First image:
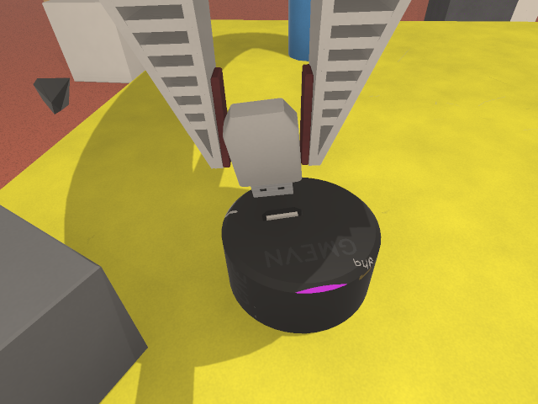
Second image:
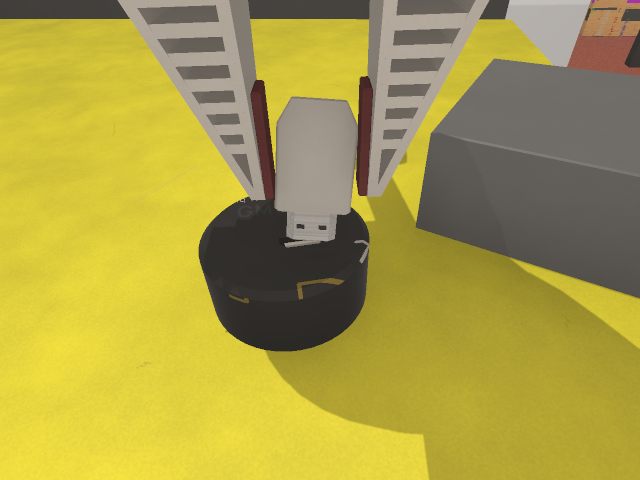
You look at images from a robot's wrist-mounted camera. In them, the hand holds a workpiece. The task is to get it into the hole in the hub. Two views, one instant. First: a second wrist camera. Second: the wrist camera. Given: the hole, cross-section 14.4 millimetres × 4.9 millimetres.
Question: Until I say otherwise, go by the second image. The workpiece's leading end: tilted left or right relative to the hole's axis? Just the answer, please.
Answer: left
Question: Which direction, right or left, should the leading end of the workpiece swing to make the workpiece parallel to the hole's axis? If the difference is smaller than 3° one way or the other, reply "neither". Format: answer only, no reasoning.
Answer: right
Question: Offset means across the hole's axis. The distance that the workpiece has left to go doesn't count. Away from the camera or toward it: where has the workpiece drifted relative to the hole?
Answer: Toward it
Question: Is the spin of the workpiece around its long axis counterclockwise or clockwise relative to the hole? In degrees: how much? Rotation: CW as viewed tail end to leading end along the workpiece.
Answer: 9° clockwise
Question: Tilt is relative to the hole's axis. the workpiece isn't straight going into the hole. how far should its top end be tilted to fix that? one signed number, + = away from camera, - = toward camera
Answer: -16°
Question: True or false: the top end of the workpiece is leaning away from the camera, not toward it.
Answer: True
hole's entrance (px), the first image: (282, 213)
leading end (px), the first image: (273, 190)
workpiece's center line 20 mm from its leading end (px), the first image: (265, 153)
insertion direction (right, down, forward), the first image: [0.03, 0.75, 0.66]
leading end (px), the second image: (310, 237)
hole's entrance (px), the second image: (302, 240)
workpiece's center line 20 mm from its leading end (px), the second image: (314, 169)
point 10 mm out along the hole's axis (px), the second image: (300, 214)
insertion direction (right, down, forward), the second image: [0.03, 0.76, 0.65]
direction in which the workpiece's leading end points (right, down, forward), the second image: [-0.07, 0.91, 0.42]
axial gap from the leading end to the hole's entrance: 0.006 m
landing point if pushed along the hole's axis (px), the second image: (311, 252)
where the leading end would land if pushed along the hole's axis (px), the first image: (273, 203)
